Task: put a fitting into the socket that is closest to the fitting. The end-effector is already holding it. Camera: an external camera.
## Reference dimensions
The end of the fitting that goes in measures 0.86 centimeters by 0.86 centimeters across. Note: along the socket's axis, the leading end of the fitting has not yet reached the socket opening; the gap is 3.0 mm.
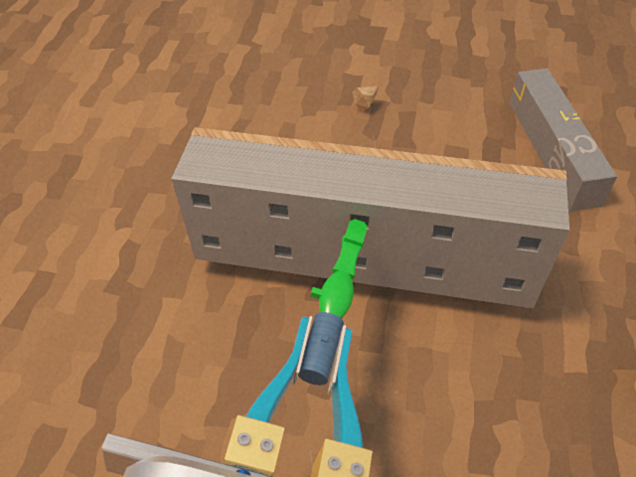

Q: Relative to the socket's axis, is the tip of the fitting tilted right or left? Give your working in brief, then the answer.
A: Tip at (358, 223)
50 mm back along its center line: (332, 310)
If it were straight, that would be at (341, 312)
The difference has a component of 8.8 px left
At about 2.33 px/mm, that's 8.8 / 2.33 = 3.8 mm
Its back end leans asin(3.8 / 50) = 4° that way, so its tip points right
=> right

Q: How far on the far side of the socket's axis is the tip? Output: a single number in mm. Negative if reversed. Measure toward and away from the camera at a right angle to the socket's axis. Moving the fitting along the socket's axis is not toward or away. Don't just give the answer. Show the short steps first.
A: Tip at (358, 223), socket at (359, 221)
Gap along the axis ≈ 3.0 mm
Pushed straight in, it lands at (359, 219)
Its miss has a component of 2.8 px closer to the camera
Scale that way ≈ 1.33 px/mm
Offset = 2.8 / 1.33 = 2.1 mm
=> -2.1

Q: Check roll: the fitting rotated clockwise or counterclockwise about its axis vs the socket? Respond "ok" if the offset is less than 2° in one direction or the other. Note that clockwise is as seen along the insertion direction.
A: clockwise

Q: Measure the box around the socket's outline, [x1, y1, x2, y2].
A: [349, 214, 369, 229]

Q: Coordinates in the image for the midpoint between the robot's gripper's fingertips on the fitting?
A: (325, 327)

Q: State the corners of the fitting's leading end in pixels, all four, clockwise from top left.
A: (354, 219), (364, 222), (362, 228), (352, 225)

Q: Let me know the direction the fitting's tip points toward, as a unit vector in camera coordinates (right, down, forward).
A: [0.26, -0.76, 0.59]
